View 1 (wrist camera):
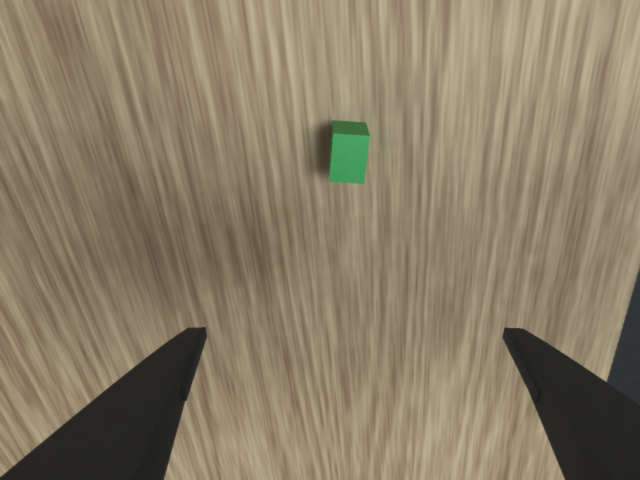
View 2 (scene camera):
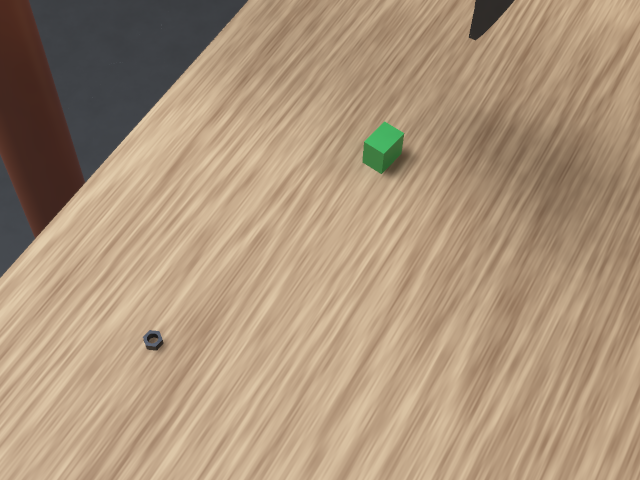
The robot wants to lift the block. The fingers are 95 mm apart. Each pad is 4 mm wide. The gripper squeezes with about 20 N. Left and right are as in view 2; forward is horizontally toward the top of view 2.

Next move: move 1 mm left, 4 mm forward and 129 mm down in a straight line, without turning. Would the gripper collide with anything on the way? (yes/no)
no
